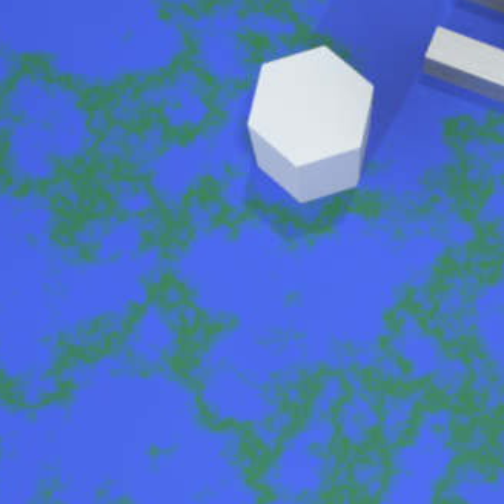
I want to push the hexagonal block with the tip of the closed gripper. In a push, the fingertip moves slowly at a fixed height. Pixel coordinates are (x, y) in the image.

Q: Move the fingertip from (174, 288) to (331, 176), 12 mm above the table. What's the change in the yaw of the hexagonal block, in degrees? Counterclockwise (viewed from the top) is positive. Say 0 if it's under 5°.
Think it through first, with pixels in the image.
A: In the image, it goes mostly right.
The center of mass is at (312, 128). Projected to the push's height, it's at (312, 135).
The push's line passes below the center of mass.
Pushing right, below the center of mass, turns it counterclockwise.
Answer: 51
